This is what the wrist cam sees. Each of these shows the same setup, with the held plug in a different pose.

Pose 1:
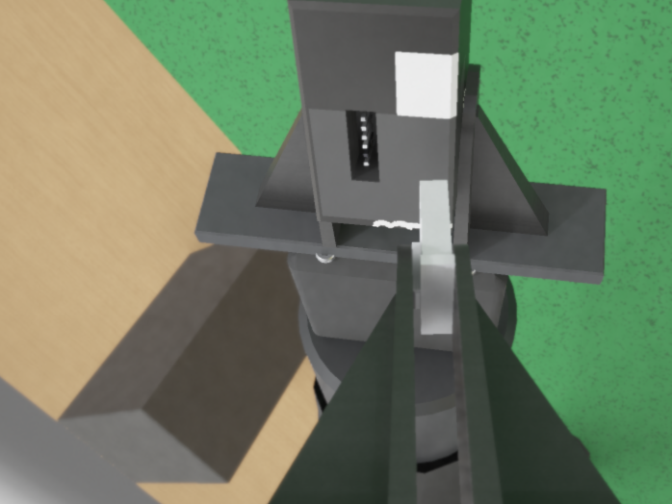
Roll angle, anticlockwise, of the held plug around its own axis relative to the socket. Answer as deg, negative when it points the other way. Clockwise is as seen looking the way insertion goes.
0
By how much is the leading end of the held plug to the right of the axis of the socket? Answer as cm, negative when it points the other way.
1.44
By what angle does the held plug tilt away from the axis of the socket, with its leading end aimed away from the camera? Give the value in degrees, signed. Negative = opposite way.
2
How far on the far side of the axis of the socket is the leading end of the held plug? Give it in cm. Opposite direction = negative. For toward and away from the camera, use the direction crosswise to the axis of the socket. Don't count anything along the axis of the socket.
0.25
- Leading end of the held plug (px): (433, 212)
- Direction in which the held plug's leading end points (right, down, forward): [0.00, -0.73, 0.68]

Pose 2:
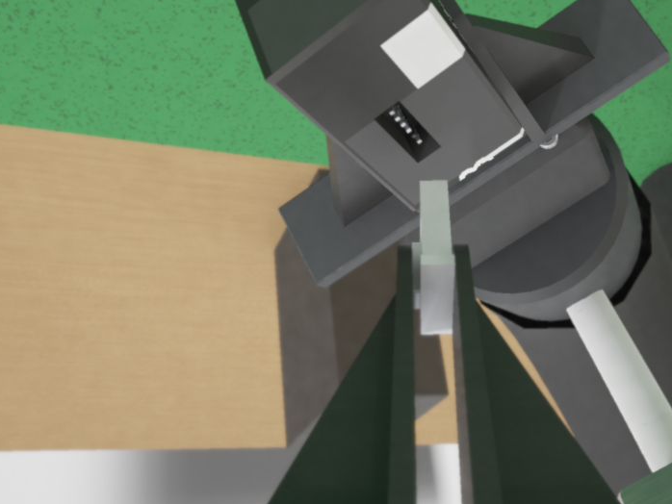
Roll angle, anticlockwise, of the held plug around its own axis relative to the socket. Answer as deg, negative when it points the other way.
-31
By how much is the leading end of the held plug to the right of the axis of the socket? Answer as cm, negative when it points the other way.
-0.24
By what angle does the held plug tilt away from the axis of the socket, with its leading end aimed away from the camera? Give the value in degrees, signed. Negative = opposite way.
13
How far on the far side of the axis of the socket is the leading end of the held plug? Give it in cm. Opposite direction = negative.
0.57
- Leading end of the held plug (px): (433, 212)
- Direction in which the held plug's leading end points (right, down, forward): [0.00, -0.73, 0.68]

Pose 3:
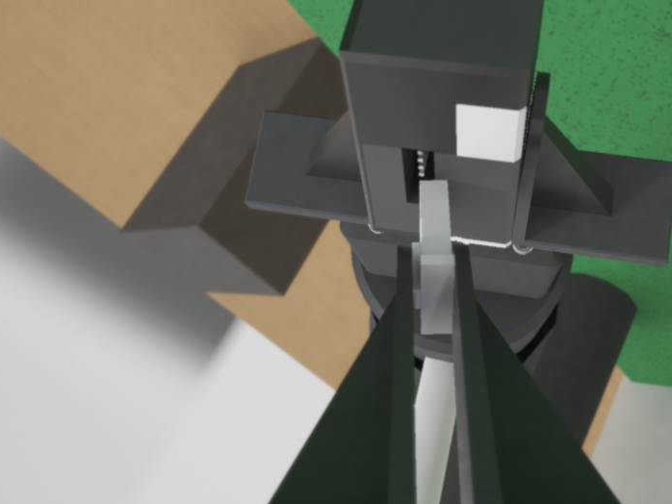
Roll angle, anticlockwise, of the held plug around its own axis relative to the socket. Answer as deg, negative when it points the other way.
-1
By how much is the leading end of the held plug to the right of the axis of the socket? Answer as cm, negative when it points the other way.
0.35
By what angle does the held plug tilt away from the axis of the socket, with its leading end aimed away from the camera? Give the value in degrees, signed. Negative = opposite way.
16
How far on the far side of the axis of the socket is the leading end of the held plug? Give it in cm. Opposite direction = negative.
0.59
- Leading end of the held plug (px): (433, 212)
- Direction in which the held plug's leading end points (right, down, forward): [0.00, -0.73, 0.68]

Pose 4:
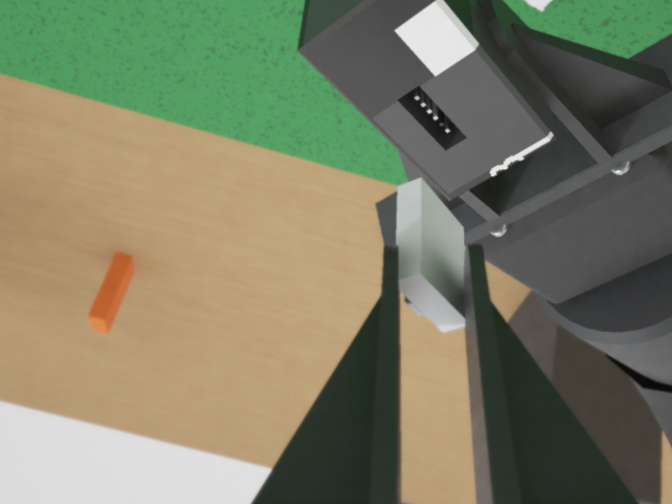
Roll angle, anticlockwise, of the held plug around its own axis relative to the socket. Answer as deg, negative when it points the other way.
-8
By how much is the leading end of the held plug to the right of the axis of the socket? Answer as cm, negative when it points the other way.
-0.09
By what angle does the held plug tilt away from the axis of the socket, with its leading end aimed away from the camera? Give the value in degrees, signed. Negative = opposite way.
-7
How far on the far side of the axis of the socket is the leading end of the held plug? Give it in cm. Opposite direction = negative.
-0.21
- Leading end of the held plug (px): (431, 206)
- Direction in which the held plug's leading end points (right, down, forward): [0.02, -0.81, 0.58]

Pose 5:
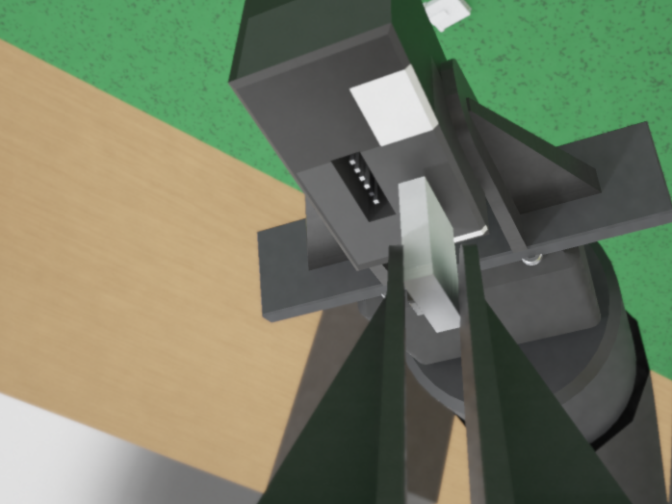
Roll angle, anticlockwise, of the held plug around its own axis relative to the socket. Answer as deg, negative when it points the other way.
-1
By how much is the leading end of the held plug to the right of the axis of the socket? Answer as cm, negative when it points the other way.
1.05
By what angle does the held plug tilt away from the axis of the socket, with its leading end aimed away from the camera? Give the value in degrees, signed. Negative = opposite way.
-6
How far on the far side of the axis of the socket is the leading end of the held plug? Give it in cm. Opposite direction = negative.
0.17
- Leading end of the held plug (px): (426, 205)
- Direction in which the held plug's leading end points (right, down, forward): [-0.04, -0.82, 0.57]

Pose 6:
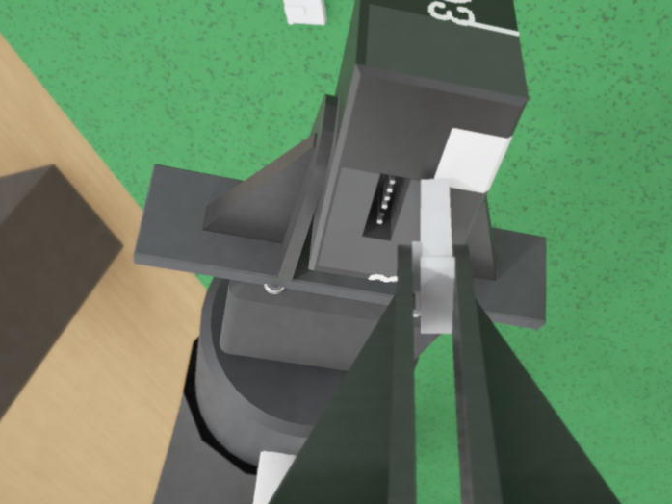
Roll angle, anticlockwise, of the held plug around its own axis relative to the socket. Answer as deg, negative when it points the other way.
15
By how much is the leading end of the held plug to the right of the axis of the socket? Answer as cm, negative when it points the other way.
0.83
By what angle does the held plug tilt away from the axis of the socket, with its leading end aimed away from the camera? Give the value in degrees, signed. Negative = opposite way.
0
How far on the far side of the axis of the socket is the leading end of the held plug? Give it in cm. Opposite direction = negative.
-0.04
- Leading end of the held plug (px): (434, 210)
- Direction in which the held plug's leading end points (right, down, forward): [0.01, -0.76, 0.65]

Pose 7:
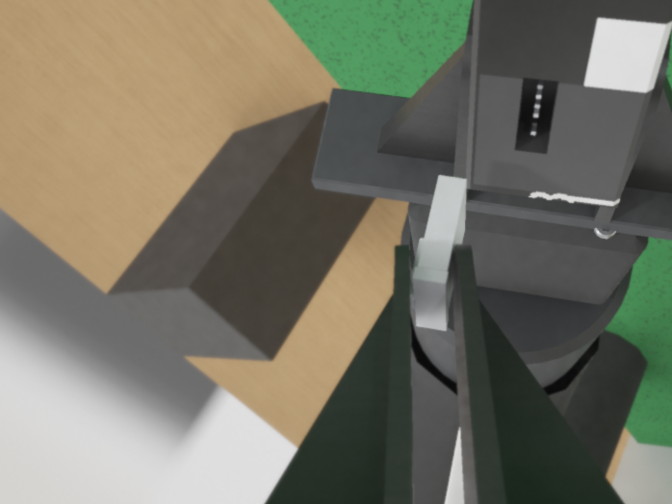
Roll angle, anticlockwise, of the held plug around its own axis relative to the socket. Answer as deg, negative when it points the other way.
0
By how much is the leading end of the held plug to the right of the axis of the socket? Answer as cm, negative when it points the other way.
-1.07
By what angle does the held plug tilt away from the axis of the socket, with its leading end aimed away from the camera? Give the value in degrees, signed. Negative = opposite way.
-5
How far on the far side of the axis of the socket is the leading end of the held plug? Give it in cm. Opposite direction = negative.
1.55
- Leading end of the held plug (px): (452, 202)
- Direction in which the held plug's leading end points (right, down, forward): [0.21, -0.86, 0.47]

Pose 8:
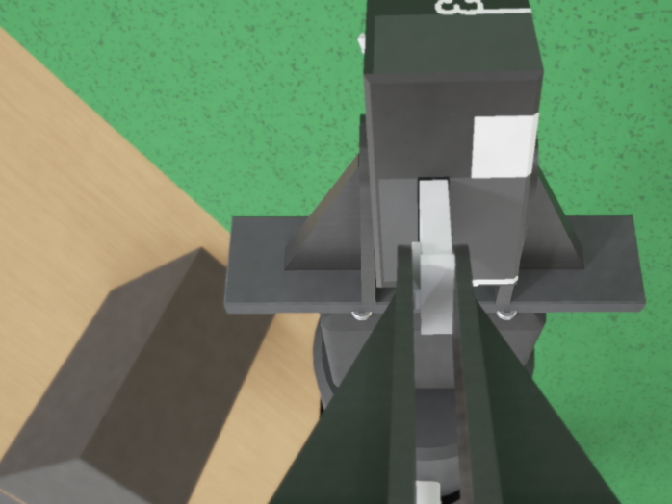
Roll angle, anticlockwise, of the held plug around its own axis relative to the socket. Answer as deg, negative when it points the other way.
0
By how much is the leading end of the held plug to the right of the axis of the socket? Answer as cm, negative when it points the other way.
0.00
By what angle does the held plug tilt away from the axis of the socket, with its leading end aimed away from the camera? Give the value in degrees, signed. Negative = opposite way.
0
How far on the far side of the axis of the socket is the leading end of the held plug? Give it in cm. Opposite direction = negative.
0.00
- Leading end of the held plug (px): (433, 212)
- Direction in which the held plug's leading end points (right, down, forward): [0.00, -0.73, 0.68]
